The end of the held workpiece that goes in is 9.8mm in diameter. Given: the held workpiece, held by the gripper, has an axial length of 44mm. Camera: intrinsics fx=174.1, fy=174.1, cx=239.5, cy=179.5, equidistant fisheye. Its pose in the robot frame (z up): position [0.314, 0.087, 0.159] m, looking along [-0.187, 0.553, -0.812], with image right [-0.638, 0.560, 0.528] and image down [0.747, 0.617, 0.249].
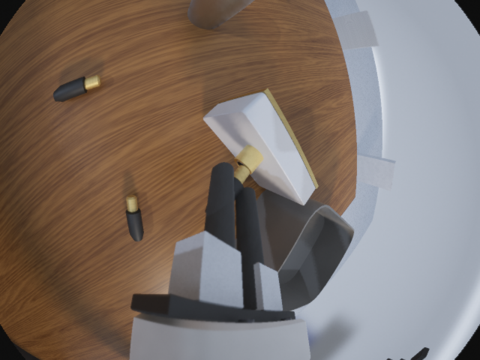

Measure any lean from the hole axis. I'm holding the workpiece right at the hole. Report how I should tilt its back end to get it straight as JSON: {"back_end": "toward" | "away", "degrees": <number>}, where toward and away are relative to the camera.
{"back_end": "away", "degrees": 13}
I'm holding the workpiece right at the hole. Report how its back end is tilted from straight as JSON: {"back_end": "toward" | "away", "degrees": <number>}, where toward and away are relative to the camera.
{"back_end": "toward", "degrees": 13}
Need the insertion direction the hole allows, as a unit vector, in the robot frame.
[-1.00, 0.00, 0.00]
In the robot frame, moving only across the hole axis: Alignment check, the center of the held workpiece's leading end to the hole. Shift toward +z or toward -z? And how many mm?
4.6 mm -z
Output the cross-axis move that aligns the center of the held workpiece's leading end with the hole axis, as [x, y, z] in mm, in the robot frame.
[0.0, -0.1, -4.6]
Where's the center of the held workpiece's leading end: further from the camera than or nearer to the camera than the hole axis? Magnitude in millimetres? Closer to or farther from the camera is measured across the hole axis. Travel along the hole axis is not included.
Hard to tell from this view: probably between 6.0 mm nearer and 7.0 mm further. A closer look or another angle would help.
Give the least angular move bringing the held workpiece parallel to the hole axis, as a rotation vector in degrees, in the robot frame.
[0, 13, 4]
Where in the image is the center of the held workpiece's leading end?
(245, 168)
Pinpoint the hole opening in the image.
(242, 166)
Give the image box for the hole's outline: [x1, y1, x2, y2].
[237, 161, 248, 171]
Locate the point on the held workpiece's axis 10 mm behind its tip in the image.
(238, 178)
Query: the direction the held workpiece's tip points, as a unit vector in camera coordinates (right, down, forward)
[0.54, -0.74, 0.40]
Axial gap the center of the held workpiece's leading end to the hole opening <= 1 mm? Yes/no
yes
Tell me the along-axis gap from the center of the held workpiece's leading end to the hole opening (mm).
0.9
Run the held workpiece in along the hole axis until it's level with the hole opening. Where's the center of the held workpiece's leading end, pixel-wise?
(246, 167)
